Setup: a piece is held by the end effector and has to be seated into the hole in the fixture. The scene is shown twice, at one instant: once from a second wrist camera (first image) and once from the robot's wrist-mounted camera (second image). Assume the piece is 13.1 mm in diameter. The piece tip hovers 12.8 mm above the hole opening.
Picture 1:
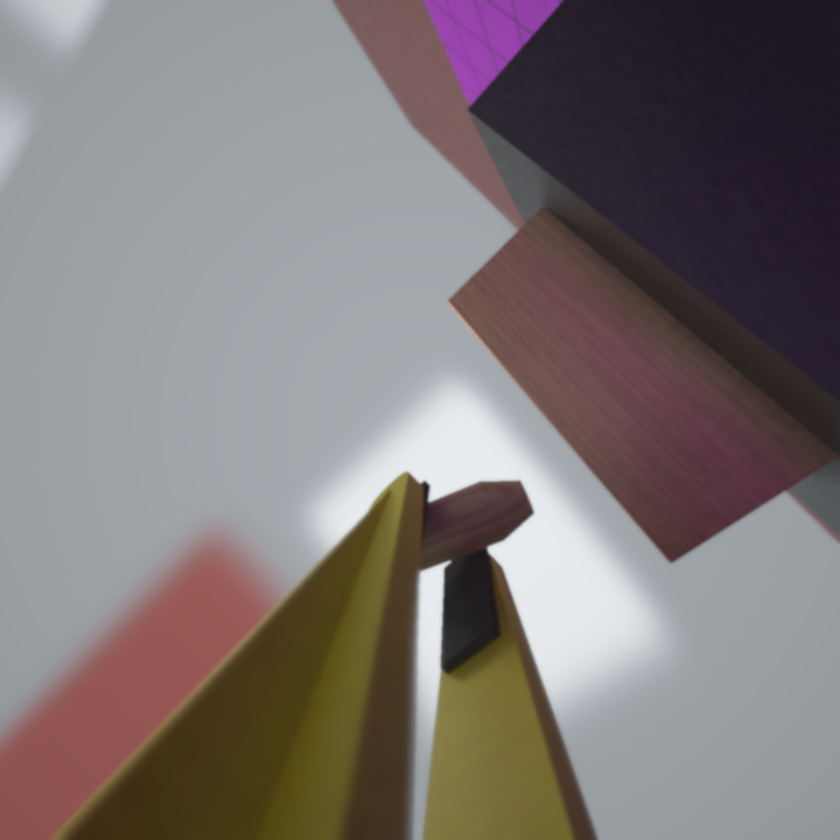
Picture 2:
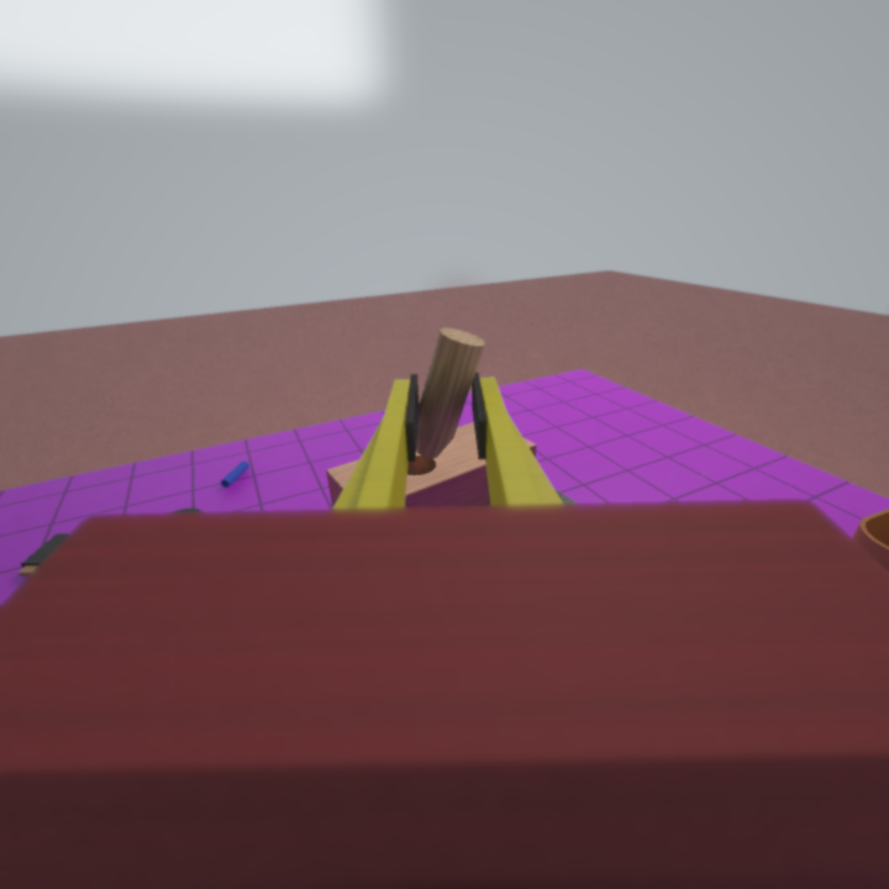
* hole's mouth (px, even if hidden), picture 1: [578, 449]
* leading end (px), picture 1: [527, 496]
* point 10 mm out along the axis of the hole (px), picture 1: [543, 476]
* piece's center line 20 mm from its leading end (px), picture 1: [439, 531]
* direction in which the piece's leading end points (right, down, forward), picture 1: [0.88, -0.41, -0.23]
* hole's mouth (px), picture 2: [416, 465]
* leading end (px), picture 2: [427, 452]
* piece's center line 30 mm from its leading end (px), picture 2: [454, 363]
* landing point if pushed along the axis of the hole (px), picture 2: [428, 486]
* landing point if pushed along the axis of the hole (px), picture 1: [578, 457]
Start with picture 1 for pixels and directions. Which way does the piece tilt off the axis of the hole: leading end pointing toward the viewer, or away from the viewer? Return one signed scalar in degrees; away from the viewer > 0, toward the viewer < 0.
+7
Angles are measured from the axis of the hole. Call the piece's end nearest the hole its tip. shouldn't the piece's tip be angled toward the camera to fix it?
yes
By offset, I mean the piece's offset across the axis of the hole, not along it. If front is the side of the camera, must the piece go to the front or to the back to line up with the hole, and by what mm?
To the back, 14.6 mm.
